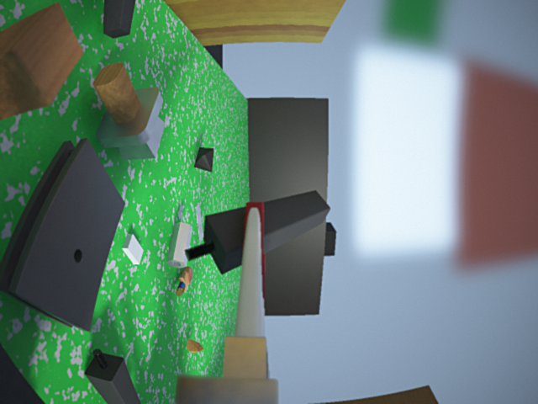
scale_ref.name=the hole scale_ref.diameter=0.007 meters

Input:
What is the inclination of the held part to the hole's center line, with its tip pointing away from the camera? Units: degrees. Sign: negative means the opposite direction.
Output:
-28
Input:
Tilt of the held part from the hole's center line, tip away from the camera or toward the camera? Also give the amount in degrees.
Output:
Toward, 28 degrees
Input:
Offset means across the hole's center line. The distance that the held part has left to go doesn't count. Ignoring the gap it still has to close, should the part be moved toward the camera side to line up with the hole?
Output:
Yes
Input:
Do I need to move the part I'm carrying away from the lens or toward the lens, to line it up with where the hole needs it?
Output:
I need to move it toward the lens.
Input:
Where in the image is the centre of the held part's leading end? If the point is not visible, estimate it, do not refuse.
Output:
(186, 255)
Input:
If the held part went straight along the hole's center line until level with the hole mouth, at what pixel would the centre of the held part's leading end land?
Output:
(81, 249)
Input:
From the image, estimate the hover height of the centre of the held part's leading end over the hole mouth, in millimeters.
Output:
59.8 mm
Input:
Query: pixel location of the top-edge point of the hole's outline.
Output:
(78, 249)
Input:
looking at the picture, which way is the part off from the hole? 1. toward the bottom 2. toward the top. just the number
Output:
2
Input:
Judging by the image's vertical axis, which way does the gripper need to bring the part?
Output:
Down
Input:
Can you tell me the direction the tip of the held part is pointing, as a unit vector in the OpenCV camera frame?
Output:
[-0.83, 0.27, -0.49]
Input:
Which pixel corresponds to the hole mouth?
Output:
(78, 255)
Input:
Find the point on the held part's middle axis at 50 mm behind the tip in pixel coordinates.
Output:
(278, 222)
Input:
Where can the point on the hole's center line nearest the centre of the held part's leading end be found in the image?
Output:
(185, 263)
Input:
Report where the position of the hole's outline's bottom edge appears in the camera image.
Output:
(78, 262)
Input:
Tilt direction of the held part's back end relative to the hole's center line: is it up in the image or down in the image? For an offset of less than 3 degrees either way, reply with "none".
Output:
Up
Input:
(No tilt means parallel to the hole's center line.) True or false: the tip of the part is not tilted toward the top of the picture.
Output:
True
